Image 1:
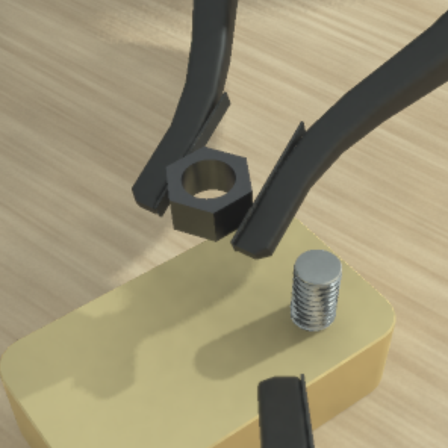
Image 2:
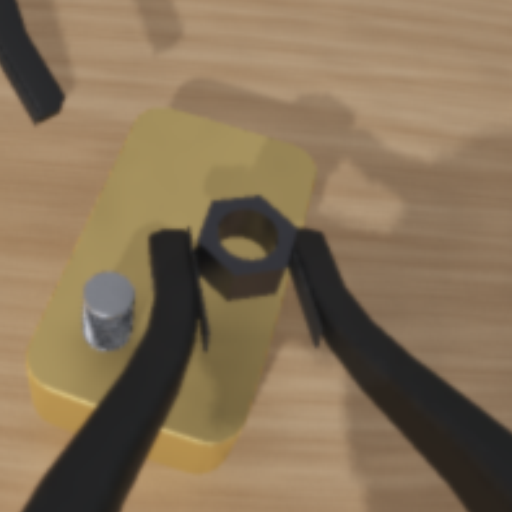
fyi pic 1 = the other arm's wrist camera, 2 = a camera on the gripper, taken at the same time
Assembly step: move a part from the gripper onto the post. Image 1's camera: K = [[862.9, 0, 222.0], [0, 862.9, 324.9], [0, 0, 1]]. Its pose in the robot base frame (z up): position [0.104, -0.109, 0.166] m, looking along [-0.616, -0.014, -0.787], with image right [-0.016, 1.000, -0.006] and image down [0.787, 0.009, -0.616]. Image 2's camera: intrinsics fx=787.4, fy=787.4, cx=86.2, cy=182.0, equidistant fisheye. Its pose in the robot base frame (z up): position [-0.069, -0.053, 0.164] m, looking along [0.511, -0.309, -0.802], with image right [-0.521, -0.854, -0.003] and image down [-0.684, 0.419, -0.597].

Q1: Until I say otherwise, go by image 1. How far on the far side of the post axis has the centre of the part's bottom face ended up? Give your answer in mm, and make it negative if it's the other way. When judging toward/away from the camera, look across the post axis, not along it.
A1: 8.7

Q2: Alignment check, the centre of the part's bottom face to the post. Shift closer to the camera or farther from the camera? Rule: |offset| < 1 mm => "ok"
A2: Closer

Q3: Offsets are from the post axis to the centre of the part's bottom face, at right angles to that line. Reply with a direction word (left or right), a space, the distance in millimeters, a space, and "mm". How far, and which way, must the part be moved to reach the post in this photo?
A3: right 22.1 mm

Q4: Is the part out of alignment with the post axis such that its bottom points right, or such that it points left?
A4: Right

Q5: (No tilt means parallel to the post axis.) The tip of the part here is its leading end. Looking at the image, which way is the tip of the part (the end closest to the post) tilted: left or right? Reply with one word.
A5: right
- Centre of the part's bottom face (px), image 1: (211,209)
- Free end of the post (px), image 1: (318,265)
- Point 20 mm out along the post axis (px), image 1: (327,192)
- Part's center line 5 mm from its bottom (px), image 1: (209,191)
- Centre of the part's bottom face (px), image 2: (239,261)
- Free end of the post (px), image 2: (108,293)
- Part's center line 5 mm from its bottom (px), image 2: (244,245)
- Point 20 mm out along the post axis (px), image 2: (111,233)
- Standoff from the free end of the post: 6.1 mm
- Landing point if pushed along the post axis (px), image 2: (234,278)
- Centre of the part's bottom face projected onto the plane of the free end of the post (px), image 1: (211,230)
